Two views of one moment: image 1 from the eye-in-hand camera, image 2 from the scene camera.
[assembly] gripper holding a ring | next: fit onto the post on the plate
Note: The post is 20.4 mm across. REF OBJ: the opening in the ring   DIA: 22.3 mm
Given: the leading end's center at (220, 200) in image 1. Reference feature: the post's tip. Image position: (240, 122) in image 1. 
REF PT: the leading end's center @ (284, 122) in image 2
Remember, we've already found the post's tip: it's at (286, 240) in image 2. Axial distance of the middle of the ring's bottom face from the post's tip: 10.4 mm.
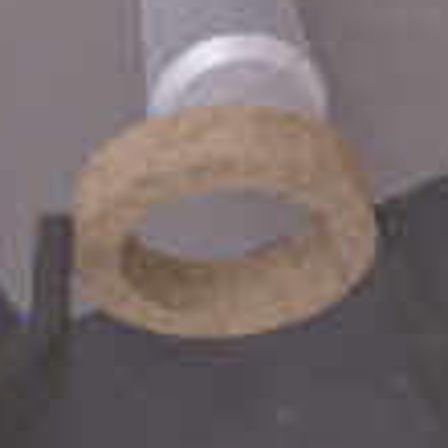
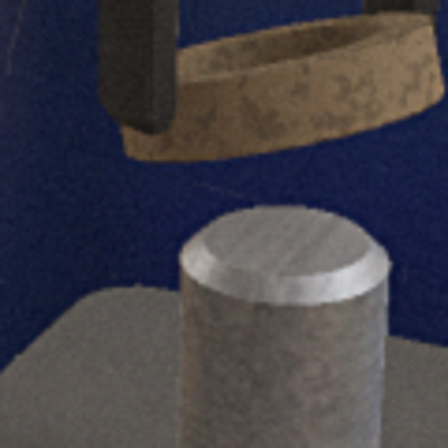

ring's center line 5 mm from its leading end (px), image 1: (223, 237)
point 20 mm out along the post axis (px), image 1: (260, 220)
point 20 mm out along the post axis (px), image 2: (294, 48)
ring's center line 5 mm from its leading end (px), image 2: (275, 73)
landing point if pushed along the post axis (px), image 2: (281, 219)
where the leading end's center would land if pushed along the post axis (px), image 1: (212, 151)
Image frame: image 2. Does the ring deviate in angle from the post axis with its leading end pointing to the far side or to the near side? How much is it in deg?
near side, 13 deg
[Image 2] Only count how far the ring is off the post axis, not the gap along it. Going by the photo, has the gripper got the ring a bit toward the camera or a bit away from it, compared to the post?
A bit away from the camera, 4.8 mm.
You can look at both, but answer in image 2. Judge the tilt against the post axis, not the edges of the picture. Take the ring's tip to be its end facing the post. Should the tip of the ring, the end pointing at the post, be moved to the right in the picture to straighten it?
No
